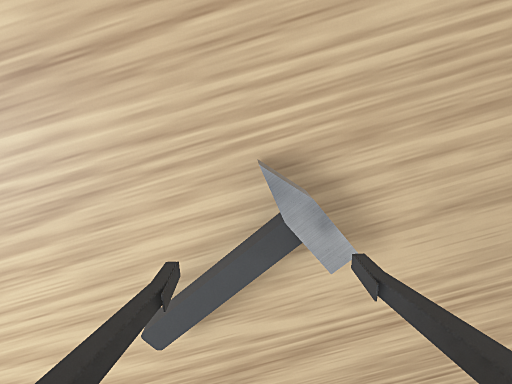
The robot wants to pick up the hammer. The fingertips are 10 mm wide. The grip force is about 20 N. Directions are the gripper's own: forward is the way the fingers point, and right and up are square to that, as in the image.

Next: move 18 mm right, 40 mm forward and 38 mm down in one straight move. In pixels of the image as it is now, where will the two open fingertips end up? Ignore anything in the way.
[221, 280] and [349, 274]

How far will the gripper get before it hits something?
About 46 mm

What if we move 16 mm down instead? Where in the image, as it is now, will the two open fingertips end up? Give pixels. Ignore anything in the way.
[182, 291] and [349, 283]

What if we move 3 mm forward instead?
[181, 265] and [349, 257]
